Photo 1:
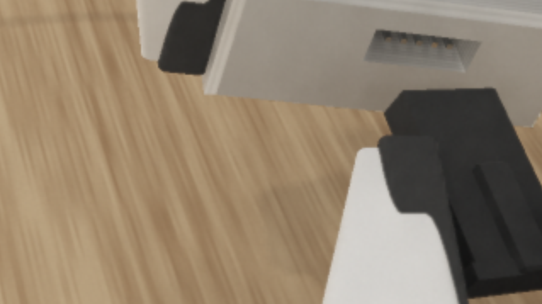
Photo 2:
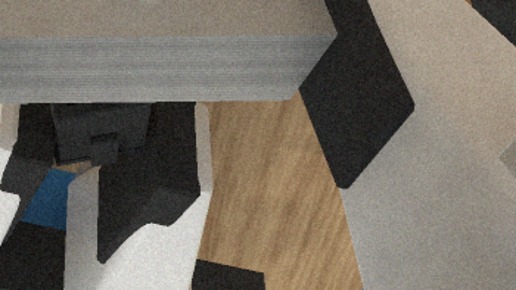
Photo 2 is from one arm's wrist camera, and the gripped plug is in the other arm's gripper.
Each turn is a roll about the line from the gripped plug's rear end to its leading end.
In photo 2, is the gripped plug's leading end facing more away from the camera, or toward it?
Toward
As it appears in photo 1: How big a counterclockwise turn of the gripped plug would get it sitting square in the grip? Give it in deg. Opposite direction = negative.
19
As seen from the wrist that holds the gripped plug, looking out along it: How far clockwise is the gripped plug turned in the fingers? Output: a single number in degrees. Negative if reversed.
19
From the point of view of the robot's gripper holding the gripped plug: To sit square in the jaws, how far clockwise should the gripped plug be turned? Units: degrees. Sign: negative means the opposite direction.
-19
